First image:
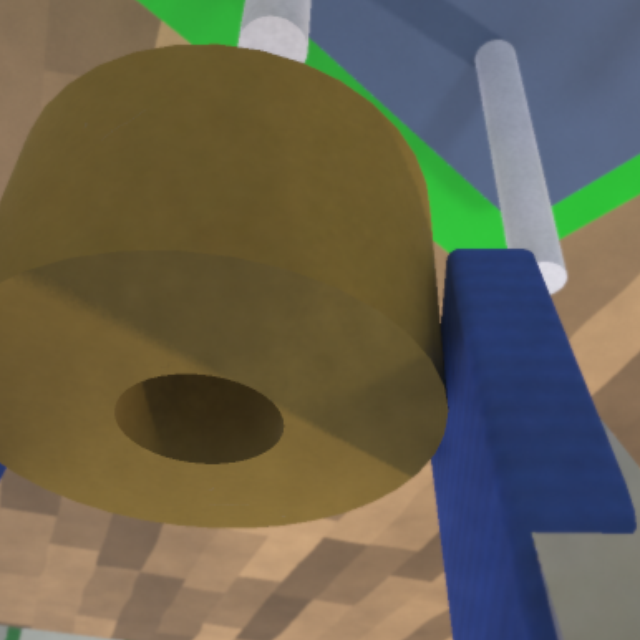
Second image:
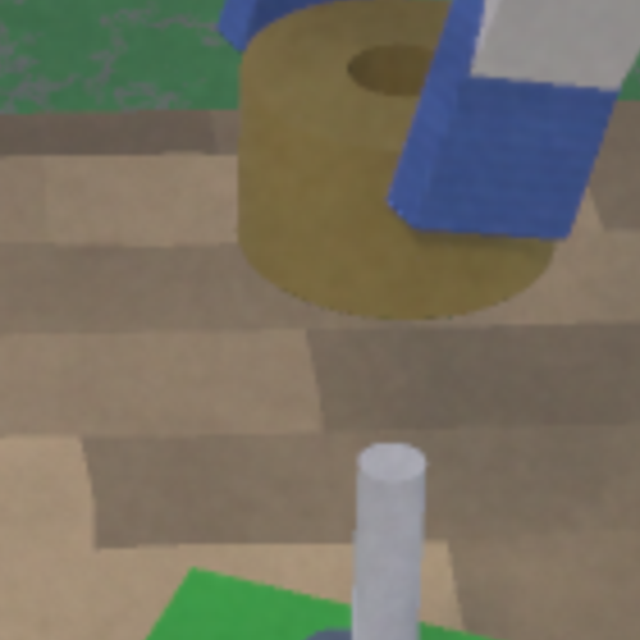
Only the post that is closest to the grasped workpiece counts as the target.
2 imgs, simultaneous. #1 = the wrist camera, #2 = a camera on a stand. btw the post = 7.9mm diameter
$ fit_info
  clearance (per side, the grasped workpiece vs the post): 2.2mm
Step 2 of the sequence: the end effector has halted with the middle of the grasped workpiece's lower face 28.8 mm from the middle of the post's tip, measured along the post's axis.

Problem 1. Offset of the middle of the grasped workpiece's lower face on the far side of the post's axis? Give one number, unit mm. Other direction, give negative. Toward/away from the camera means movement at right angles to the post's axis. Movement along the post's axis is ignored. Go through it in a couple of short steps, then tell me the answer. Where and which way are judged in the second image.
The second image: leading end at (395, 235), post at (392, 461)
The first image: leading end at (228, 222), post at (272, 48)
Let g be the gap along the axis, d the offset away from the second image's camera, and s the offset to the right in the second image
s ≈ -0.7 mm
In the second image it looks 24.9 mm out along the axis: 0.83 g + 0.56 d = 24.9
In the first image it looks -2.1 mm across the axis (right is positive): -0.94 d + 0.33 s = -2.1
Solving: g = 28.7 mm, d = 2.0 mm
=> 2.0
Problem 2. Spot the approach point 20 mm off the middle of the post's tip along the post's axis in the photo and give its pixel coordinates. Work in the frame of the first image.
(259, 162)
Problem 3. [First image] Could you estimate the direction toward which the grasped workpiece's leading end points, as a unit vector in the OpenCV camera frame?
[0.02, -0.77, 0.64]
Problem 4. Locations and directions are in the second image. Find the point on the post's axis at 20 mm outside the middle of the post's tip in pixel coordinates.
(398, 312)
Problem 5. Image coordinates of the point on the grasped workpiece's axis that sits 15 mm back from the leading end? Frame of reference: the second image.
(400, 118)
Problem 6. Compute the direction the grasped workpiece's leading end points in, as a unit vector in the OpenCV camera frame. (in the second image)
[-0.03, 0.93, 0.35]
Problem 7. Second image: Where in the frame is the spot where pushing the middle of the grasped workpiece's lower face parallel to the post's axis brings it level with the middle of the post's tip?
(386, 451)
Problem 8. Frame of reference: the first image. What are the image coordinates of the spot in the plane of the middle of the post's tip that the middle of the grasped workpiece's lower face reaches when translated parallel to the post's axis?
(254, 45)
